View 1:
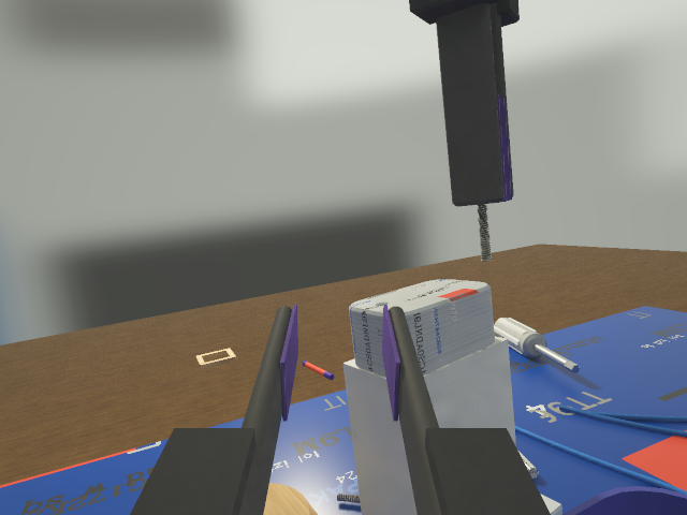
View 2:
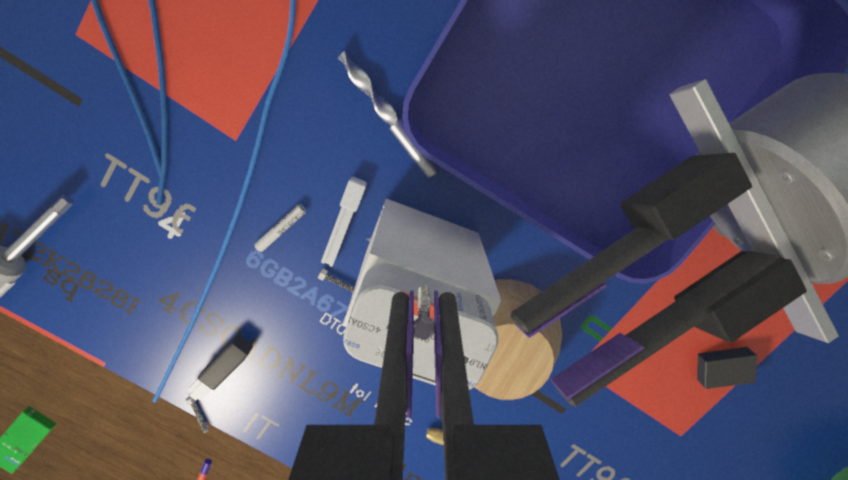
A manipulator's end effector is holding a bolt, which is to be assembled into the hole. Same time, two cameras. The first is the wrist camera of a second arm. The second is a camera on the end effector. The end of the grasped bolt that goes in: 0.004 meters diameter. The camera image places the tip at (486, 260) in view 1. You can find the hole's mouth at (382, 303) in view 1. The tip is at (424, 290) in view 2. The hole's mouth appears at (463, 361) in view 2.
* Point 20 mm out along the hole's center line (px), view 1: (377, 253)
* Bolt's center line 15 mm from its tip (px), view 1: (483, 220)
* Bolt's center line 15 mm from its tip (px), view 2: (424, 309)
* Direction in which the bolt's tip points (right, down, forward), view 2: [0.00, -0.32, 0.95]
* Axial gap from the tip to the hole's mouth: 13 mm
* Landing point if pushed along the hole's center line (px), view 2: (424, 275)
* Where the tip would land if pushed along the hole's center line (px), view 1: (489, 295)
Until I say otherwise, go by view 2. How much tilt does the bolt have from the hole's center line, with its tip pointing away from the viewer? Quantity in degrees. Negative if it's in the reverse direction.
0
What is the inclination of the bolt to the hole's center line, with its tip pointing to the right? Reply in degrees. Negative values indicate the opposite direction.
0
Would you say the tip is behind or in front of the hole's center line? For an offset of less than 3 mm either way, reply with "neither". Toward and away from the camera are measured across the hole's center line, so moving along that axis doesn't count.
In front
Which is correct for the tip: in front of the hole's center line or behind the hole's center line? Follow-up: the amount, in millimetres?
39 mm in front
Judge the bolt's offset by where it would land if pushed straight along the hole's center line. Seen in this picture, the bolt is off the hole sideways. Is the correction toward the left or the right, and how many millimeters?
Toward the right, 13 mm
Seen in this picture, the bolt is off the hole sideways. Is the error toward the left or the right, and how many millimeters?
Toward the left, 13 mm
